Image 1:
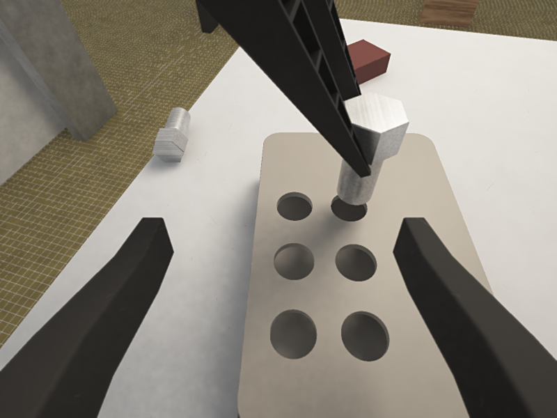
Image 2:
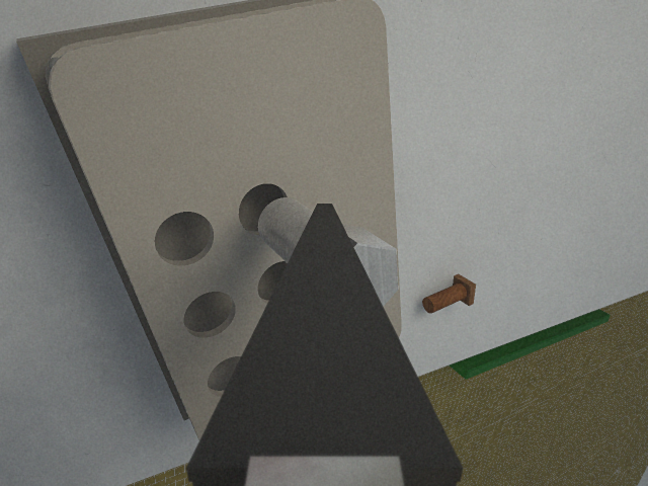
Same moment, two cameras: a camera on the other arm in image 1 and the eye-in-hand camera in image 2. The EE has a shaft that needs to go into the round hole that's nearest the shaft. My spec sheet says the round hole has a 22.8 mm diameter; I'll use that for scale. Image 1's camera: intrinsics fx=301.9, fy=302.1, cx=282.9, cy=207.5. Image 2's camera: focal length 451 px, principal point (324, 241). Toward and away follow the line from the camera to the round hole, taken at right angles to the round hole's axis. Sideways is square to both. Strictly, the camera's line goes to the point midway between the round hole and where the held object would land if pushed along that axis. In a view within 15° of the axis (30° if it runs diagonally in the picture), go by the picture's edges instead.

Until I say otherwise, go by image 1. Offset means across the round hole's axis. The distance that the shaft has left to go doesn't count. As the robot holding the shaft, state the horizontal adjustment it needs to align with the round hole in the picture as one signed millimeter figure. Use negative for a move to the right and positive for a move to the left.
+1 mm
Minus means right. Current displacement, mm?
-1 mm
